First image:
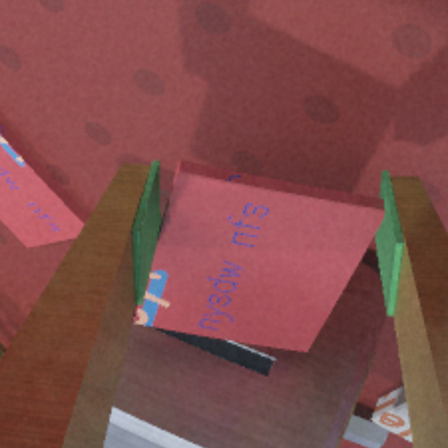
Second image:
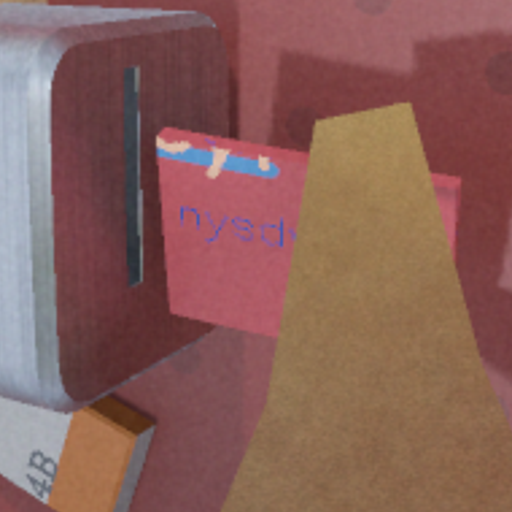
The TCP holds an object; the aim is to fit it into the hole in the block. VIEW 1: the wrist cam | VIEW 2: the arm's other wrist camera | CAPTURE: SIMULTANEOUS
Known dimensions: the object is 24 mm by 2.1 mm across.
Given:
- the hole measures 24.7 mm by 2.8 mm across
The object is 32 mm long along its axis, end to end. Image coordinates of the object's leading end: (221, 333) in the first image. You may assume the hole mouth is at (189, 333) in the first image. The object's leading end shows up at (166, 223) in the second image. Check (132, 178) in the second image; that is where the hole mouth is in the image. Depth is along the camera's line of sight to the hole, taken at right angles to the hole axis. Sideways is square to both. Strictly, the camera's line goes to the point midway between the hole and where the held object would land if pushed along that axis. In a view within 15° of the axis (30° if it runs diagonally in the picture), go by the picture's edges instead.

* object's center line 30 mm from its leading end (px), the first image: (280, 198)
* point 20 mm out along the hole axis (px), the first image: (195, 259)
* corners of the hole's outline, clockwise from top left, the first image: (116, 291), (274, 359), (267, 375), (107, 306)
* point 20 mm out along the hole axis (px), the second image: (297, 196)
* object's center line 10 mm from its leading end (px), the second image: (251, 242)
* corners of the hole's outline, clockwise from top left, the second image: (124, 70), (137, 67), (142, 281), (128, 287)
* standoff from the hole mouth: 4 mm
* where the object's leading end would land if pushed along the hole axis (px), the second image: (133, 219)
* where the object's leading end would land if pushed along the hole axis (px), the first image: (219, 347)
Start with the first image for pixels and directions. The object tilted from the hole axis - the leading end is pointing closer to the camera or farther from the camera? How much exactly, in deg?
closer, 4°
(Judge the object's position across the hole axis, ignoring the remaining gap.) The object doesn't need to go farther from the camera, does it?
Yes, it does.
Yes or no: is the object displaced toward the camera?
Yes
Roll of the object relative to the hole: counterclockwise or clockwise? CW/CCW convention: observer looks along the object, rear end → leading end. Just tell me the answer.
counterclockwise
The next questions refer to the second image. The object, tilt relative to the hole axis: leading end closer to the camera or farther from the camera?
closer
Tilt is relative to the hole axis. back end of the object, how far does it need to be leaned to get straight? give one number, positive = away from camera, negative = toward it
-8°
